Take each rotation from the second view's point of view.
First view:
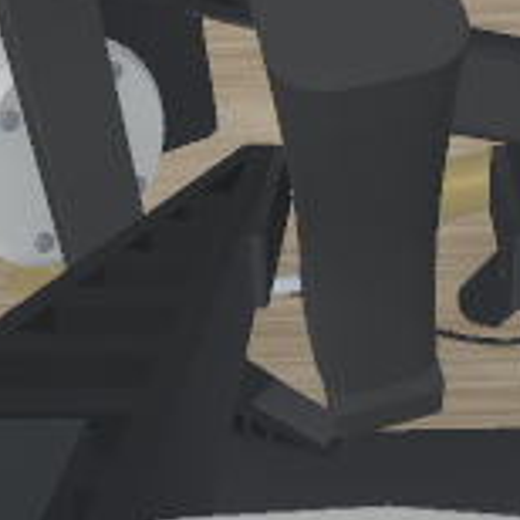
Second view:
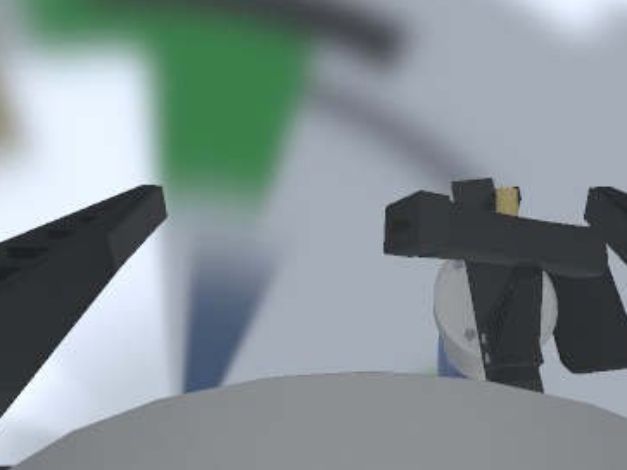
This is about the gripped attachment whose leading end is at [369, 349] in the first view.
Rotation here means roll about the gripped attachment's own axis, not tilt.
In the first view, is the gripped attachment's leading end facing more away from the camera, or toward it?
Away

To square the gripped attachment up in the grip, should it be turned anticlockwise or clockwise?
Anticlockwise
